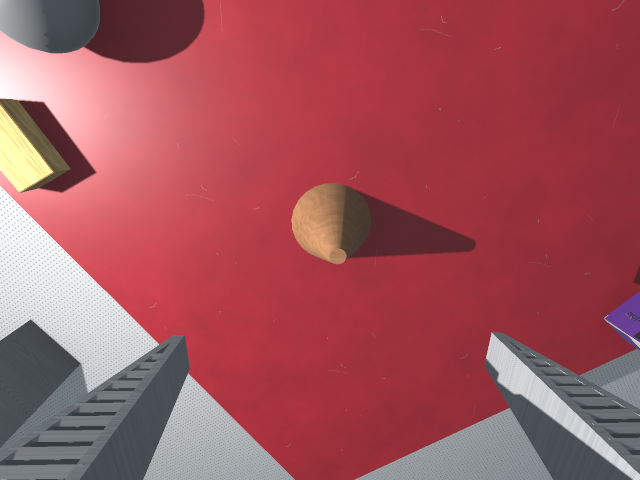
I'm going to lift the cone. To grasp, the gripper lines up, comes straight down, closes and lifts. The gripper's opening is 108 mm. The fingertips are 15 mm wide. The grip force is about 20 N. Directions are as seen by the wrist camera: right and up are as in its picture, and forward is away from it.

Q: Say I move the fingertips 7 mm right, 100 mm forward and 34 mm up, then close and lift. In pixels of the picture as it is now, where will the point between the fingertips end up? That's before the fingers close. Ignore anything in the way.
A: [340, 248]

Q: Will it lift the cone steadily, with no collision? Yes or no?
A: No

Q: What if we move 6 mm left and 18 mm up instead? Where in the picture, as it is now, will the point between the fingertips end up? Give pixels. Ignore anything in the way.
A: [321, 301]

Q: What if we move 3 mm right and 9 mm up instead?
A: [348, 325]

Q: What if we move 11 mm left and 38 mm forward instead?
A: [311, 323]

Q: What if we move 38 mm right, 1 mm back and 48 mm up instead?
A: [445, 217]
